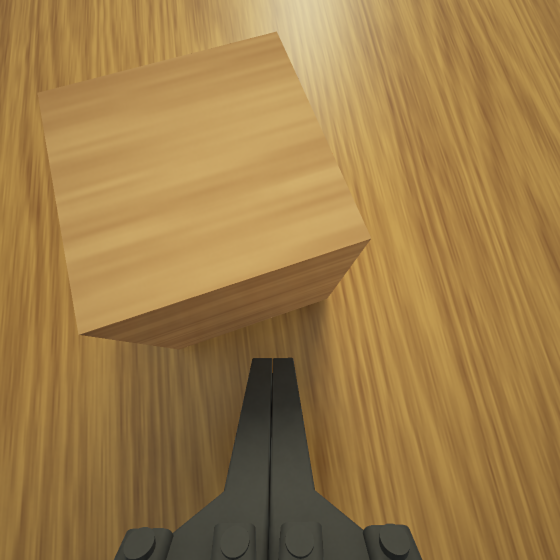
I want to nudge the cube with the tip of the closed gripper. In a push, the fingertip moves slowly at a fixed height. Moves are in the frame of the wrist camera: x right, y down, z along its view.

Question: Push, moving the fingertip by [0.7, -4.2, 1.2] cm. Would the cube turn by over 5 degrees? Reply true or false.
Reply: true
